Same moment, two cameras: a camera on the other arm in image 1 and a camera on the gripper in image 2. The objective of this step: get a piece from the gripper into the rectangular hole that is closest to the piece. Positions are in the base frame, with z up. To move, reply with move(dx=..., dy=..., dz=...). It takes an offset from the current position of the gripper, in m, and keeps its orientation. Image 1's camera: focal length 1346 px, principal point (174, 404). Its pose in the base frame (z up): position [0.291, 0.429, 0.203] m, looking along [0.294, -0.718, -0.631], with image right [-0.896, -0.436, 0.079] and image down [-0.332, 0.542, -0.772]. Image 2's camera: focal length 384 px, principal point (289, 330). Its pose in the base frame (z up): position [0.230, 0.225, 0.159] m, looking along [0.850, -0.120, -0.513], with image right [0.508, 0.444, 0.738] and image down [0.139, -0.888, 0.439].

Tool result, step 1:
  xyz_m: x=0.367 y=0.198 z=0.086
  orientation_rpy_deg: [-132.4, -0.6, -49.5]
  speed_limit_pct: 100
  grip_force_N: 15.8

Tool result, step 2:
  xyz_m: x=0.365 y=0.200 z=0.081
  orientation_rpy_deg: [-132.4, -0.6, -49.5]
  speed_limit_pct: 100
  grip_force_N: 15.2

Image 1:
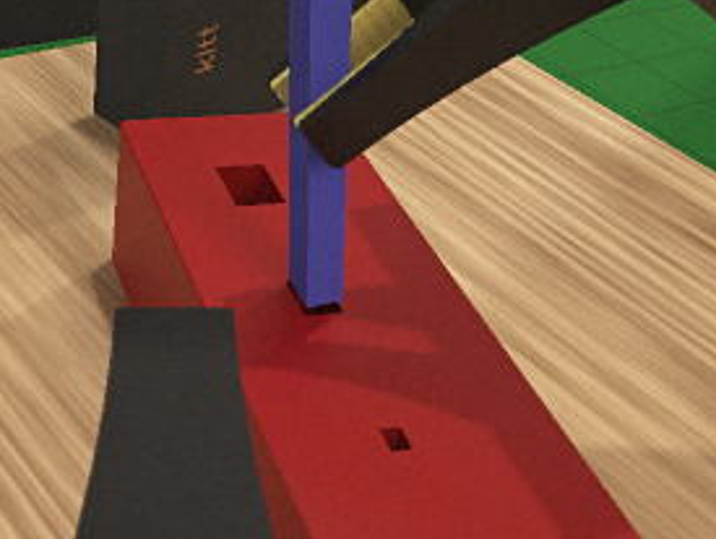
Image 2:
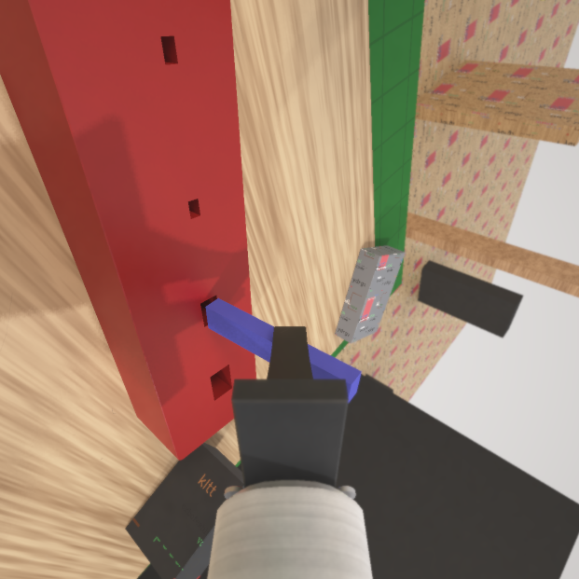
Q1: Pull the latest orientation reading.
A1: [-132.4, -0.6, -49.5]
